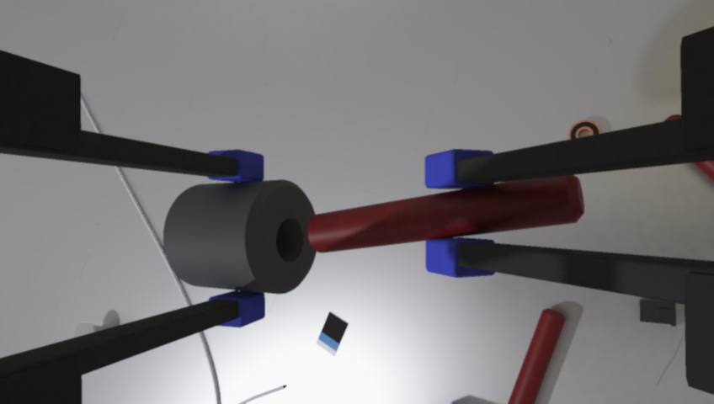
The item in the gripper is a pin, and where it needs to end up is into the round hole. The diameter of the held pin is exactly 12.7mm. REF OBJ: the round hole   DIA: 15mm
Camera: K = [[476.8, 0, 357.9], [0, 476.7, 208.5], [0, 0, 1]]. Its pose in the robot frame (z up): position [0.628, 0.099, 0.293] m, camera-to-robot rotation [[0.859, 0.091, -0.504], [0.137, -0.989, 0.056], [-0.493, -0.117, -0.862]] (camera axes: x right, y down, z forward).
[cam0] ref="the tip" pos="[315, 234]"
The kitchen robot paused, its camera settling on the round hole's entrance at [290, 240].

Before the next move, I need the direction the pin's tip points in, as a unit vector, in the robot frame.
[-0.97, -0.23, -0.04]
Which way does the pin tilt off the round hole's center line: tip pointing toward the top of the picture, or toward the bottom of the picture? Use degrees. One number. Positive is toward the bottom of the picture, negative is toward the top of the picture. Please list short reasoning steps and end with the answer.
Tip at [315, 234]
50 mm back along its center line: [463, 212]
If it were straight, that would be at [466, 236]
The difference has a component of 23.5 px toward the top of the picture
At about 3.69 px/mm, that's 23.5 / 3.69 = 6.4 mm
Its back end leans asin(6.4 / 50) = 7° that way, so its tip points toward the bottom of the picture
=> 7
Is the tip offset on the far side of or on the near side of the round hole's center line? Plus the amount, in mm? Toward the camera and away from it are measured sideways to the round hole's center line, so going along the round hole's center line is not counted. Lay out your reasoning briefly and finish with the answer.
Tip at [315, 234], round hole at [290, 240]
Gap along the axis ≈ 10.6 mm
Pushed straight in, it lands at [288, 233]
Its miss has a component of 1.9 px to the near side
Scale that way ≈ 1.84 px/mm
Offset = 1.9 / 1.84 = 1.0 mm
=> 1.0 mm to the near side
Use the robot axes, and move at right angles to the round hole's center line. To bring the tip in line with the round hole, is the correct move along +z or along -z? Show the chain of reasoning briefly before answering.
Move toward the bottom of the picture ≈ 2.1 mm, along [0.11, -0.99, -0.05]
Move to the far side ≈ 1.0 mm, along [-0.01, 0.05, -1.00]
z: 2.1 × -0.05 + 1.0 × -1.0 = -1.1 mm
=> -z
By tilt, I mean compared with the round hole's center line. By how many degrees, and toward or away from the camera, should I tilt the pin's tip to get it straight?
2 degrees, toward the camera.
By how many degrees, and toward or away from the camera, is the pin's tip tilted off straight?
2 degrees, away from the camera.
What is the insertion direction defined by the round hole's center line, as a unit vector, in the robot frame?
[-0.99, -0.11, 0.01]
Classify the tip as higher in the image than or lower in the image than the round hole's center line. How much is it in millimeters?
2.1 mm higher
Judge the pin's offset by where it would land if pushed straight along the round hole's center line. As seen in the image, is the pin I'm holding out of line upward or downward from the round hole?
upward
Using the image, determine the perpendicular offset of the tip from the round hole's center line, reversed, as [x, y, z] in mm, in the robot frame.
[0.2, -2.0, -1.1]
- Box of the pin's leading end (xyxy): [306, 221, 322, 247]
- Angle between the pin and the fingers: 37°
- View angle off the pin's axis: 54°
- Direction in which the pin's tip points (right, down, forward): [-0.85, 0.14, 0.51]
